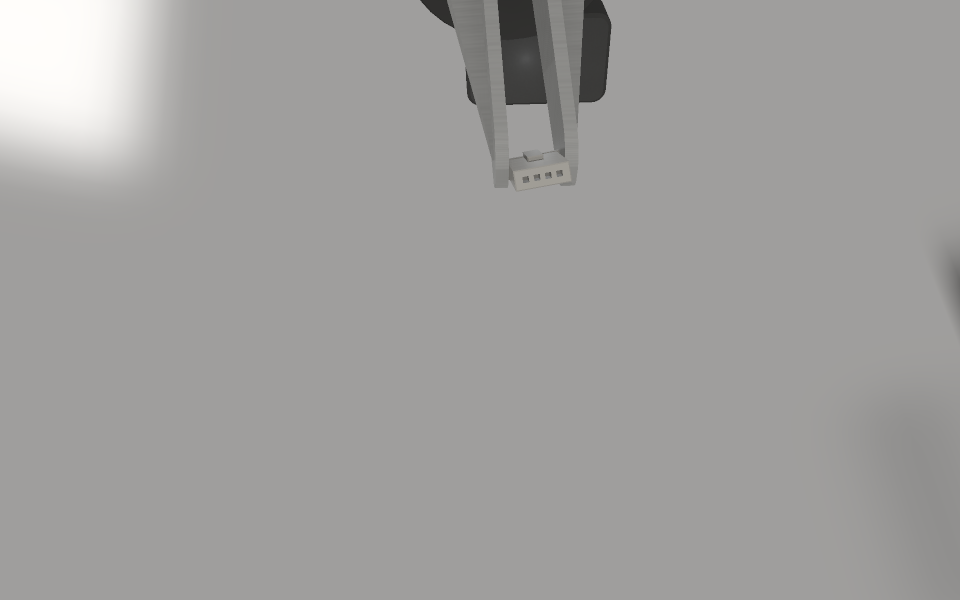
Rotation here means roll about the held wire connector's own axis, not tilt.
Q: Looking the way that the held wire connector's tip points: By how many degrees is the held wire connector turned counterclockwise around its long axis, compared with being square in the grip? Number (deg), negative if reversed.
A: -9

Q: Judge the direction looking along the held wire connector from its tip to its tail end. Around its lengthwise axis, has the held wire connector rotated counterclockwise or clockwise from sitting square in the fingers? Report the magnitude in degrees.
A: 9° counterclockwise
